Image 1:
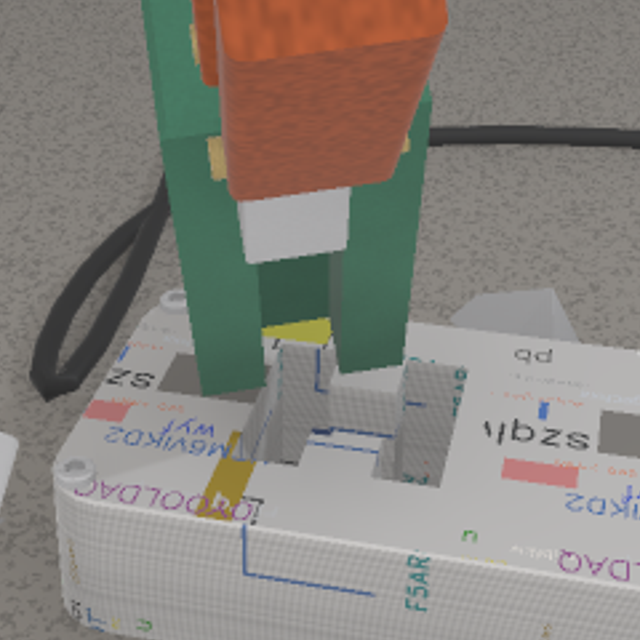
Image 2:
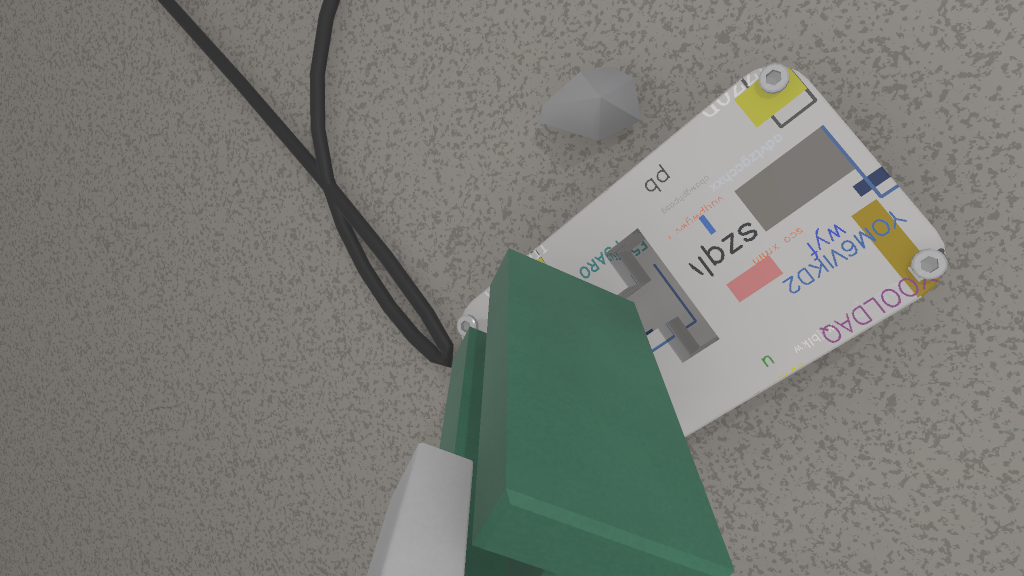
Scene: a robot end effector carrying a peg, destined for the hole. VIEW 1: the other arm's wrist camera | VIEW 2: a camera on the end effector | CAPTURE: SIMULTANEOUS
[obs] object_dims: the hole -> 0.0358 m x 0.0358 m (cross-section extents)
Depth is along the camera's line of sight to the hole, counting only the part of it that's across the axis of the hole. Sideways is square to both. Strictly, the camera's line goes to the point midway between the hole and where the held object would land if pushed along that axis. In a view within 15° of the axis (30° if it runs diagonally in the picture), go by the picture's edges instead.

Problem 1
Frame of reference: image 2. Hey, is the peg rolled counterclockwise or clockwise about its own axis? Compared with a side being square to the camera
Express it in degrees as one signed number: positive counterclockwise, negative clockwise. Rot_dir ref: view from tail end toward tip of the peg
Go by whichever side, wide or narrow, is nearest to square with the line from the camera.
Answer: -30.3

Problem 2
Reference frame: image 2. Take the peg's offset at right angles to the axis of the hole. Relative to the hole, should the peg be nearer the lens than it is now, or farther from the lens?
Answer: Nearer

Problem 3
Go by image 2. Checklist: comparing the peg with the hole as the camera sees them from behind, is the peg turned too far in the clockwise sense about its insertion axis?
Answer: No

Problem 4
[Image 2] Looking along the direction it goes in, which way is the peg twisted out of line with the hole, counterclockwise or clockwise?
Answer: It's twisted 22.6° counterclockwise out of line.

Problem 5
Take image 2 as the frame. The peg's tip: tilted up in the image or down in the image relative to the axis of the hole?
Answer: up

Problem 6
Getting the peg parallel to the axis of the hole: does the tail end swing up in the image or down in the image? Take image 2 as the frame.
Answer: up

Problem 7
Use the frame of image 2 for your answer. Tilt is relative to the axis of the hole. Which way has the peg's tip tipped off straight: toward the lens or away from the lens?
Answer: Away from the lens, by 15.3°.

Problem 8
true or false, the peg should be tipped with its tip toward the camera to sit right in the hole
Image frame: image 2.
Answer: true

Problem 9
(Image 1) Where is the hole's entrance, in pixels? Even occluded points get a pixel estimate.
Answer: [355, 410]

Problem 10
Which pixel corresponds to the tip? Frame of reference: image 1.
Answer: [287, 293]

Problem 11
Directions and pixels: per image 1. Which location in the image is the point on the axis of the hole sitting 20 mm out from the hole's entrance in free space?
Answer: [357, 314]

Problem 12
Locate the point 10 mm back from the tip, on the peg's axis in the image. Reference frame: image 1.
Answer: [286, 268]

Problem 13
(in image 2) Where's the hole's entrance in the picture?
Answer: [624, 320]

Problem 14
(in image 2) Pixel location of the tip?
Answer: [541, 329]

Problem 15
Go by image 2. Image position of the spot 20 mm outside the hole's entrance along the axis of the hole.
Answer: [601, 330]

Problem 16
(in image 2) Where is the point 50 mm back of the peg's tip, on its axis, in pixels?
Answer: [552, 455]

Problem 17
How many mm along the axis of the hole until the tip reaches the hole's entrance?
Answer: 16.2 mm

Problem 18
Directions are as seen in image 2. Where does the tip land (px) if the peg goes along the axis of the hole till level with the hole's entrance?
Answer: [564, 321]

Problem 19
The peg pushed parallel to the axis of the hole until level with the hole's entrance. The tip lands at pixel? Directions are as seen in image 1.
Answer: [287, 369]

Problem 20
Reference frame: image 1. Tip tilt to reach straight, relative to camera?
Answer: 32.4° toward the camera.

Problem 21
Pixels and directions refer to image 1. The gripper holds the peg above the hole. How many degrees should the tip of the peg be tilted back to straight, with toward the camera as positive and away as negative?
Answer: +32.4°
